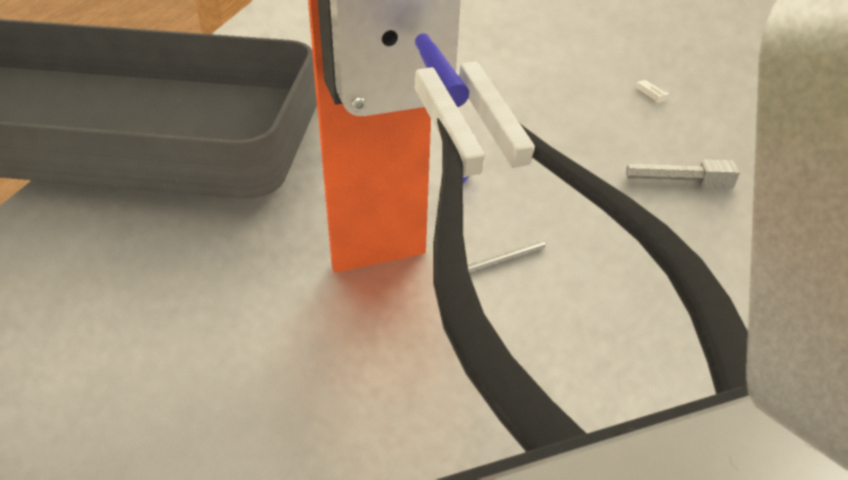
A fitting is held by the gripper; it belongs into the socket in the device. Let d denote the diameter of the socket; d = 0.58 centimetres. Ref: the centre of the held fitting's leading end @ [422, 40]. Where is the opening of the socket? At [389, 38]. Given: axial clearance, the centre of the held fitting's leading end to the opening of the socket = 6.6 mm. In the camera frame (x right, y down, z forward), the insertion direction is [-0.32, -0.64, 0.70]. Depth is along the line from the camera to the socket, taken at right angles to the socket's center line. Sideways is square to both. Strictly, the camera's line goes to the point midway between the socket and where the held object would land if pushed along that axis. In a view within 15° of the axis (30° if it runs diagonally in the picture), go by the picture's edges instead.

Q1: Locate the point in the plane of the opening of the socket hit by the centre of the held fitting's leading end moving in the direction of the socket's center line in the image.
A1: [415, 31]
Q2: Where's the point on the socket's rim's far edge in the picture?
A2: [394, 44]
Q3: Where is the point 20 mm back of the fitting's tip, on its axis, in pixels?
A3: [442, 73]
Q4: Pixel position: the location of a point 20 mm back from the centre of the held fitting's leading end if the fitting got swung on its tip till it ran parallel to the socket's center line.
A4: [442, 68]
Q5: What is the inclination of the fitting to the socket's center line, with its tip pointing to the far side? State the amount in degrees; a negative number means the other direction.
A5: -5
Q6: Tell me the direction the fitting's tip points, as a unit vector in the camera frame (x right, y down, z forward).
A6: [-0.32, -0.71, 0.63]
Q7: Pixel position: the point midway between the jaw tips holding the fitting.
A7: [445, 74]
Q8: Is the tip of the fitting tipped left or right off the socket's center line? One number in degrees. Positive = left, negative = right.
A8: -3
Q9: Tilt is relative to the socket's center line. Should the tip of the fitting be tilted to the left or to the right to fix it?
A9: The tip should be tilted to the left.
